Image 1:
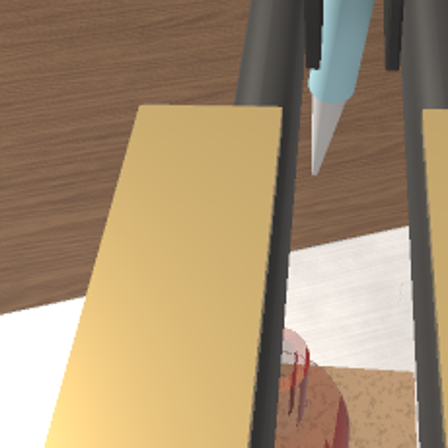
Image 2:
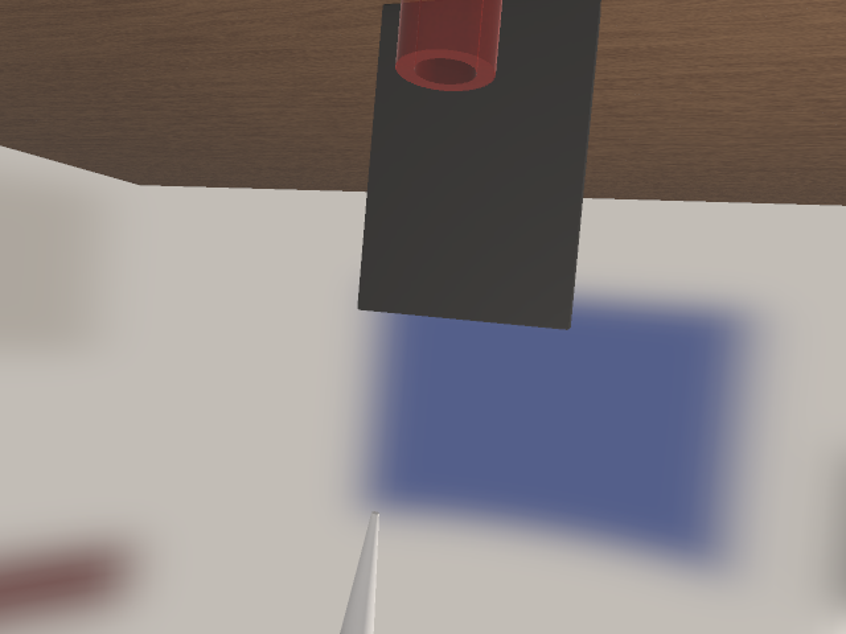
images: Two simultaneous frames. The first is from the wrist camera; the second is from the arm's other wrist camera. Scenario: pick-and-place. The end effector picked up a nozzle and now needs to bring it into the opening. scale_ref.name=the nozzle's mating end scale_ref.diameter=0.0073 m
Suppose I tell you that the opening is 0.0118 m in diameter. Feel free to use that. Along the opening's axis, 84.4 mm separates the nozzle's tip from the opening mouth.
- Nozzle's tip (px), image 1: (314, 172)
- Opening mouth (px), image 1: (276, 358)
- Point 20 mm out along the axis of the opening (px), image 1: (278, 322)
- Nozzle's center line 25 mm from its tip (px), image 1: (329, 97)
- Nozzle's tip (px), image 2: (375, 512)
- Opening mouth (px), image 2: (445, 72)
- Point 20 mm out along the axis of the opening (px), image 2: (436, 178)
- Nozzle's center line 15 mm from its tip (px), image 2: (363, 590)
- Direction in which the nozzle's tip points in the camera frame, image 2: [0.15, -0.99, 0.01]
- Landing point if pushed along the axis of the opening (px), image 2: (413, 68)
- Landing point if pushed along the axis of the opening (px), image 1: (297, 360)

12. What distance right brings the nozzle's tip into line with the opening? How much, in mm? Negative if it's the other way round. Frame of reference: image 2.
6.0

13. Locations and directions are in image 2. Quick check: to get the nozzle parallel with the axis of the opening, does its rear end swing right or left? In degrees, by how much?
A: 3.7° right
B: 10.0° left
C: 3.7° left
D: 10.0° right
A

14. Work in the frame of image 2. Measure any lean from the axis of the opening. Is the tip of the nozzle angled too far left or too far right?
Too far right

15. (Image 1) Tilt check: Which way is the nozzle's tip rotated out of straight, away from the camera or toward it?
The tip is rotated 2.0° away from the camera.
